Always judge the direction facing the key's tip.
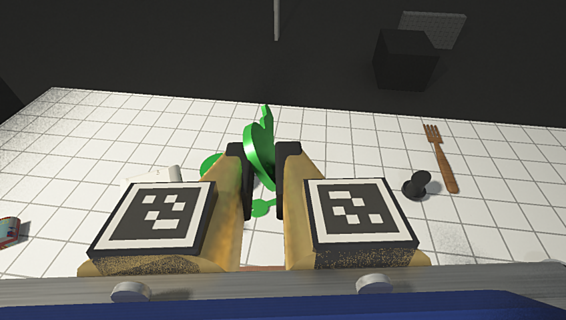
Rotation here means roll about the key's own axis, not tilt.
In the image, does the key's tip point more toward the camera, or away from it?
away

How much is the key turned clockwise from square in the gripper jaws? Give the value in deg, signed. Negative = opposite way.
27.5
